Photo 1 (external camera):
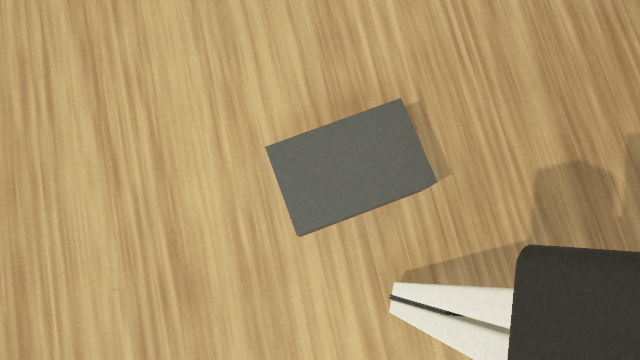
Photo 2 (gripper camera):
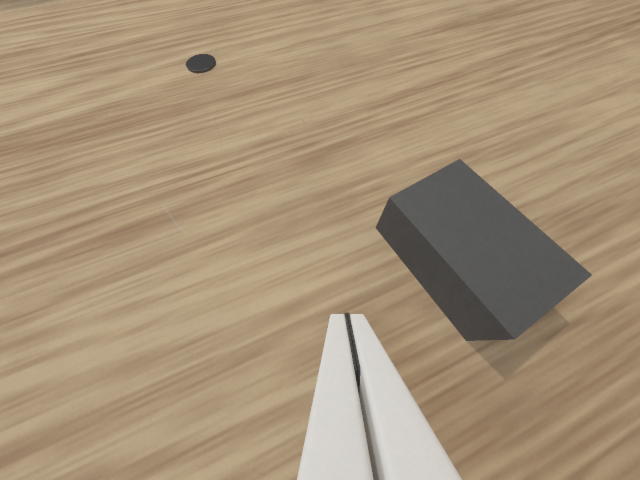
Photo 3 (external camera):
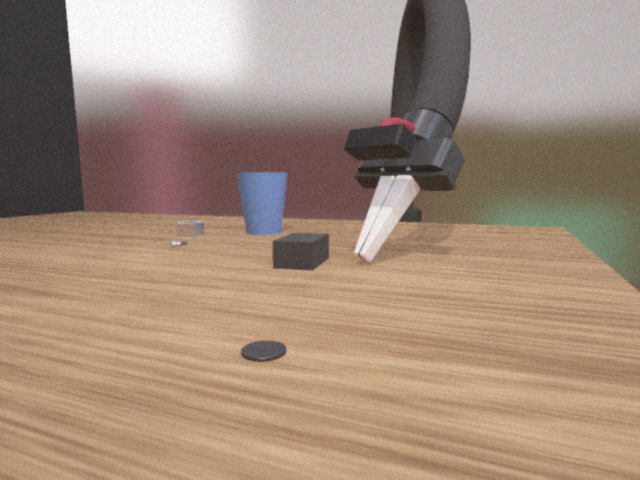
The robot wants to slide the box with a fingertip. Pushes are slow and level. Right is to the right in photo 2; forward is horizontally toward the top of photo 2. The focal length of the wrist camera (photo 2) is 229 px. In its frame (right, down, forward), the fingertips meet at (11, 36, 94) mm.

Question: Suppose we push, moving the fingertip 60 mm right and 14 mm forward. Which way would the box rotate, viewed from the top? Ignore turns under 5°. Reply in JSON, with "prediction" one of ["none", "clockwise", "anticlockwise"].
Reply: {"prediction": "anticlockwise"}
